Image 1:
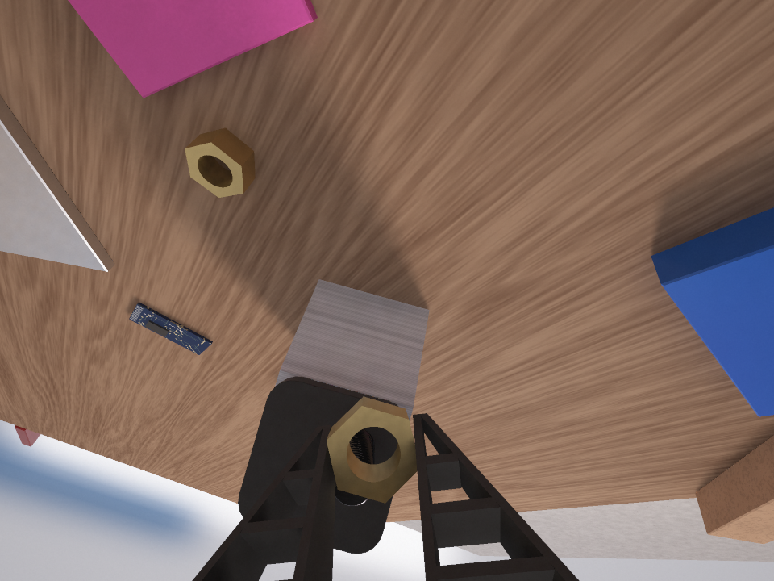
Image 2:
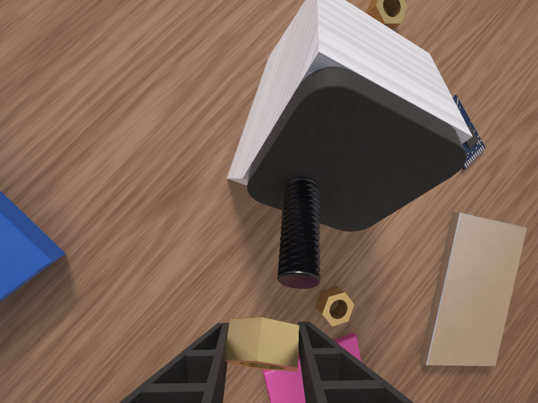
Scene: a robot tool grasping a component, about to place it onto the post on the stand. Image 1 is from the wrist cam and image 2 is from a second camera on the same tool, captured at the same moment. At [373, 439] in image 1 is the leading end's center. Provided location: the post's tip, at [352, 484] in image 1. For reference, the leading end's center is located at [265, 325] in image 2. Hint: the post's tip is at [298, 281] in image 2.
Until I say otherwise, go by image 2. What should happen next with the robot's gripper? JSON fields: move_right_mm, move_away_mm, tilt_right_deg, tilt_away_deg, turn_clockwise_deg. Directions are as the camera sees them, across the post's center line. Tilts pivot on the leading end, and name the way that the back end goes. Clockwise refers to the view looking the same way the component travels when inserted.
{"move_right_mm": 8.4, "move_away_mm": -13.6, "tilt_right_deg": 0, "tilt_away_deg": 0, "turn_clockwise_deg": 0}
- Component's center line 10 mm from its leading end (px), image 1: [373, 453]
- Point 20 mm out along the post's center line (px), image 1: [347, 524]
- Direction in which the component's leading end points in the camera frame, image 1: [-0.02, 0.05, 1.00]
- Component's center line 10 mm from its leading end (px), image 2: [262, 365]
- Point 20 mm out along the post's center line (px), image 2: [295, 368]
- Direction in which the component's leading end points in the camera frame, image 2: [0.10, -0.81, 0.58]
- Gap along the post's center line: 9 mm
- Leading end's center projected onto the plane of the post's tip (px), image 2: [268, 294]
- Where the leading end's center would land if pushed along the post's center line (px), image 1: [373, 429]
